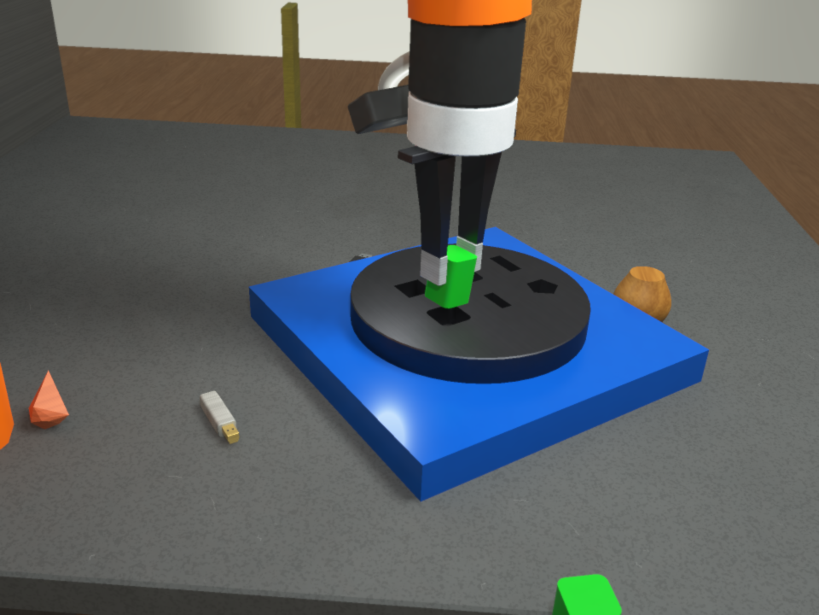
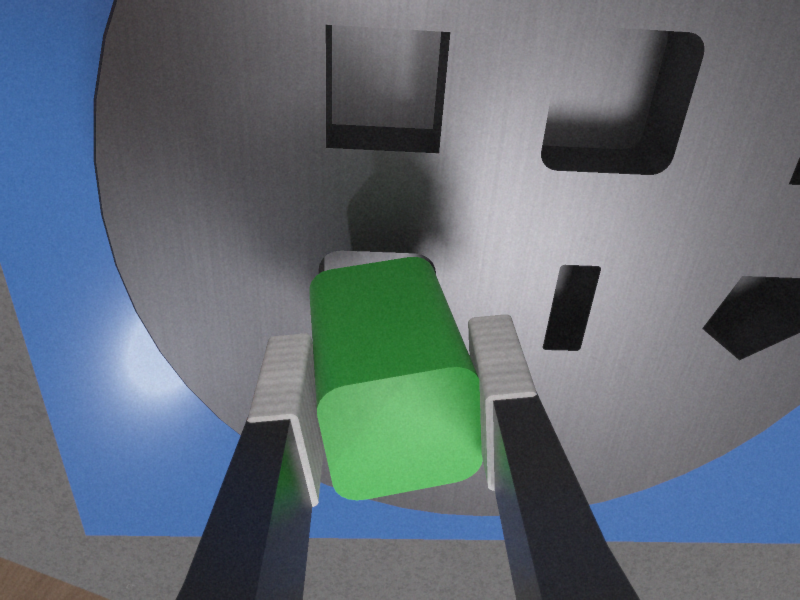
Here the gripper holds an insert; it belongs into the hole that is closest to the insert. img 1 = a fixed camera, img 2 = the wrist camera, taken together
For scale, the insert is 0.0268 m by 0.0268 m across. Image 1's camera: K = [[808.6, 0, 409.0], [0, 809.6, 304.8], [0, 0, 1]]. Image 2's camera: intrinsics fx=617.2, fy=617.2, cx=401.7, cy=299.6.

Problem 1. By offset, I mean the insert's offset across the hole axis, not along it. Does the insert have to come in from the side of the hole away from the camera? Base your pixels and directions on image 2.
No
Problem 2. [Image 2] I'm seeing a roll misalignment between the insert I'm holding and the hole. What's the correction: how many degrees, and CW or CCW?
9° CW
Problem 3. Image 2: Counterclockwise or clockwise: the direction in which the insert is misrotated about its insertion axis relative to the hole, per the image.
counterclockwise
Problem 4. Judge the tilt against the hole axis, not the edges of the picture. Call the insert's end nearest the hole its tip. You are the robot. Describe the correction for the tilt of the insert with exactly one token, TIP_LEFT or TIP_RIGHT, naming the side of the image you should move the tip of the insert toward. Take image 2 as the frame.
TIP_RIGHT
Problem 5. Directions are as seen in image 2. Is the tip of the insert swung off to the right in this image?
No.
